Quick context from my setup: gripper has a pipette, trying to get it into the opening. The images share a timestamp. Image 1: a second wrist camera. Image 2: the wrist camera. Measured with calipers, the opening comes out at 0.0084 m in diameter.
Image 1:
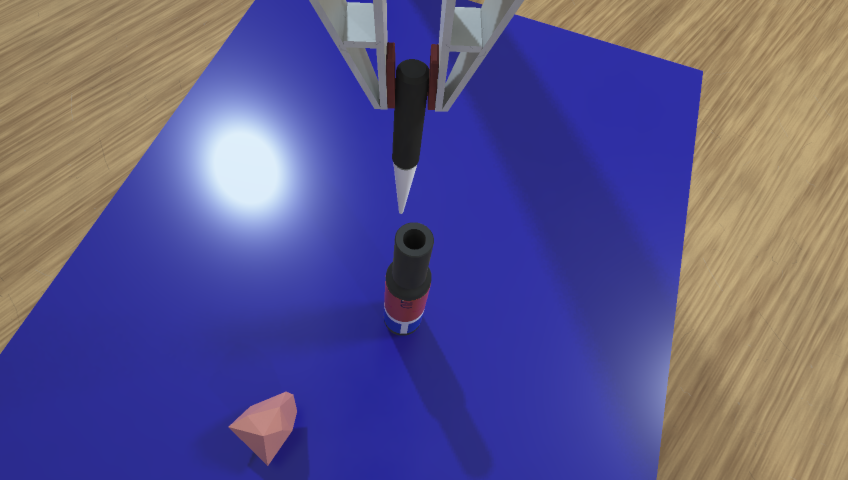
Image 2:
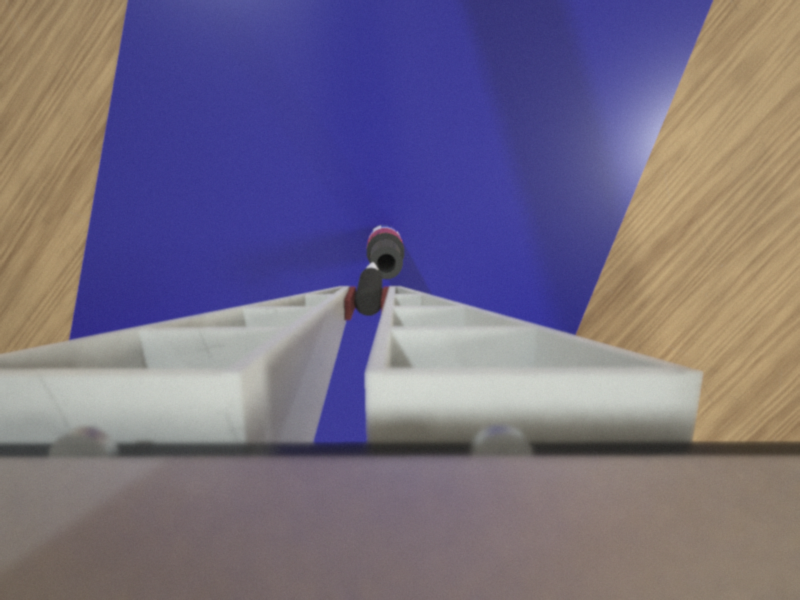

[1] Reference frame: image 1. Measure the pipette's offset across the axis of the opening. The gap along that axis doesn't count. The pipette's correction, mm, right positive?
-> 5.8 mm
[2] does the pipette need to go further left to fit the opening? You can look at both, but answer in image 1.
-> no
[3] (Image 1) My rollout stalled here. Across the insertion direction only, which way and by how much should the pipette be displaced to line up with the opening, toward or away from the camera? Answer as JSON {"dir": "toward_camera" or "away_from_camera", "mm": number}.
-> {"dir": "toward_camera", "mm": 1.6}
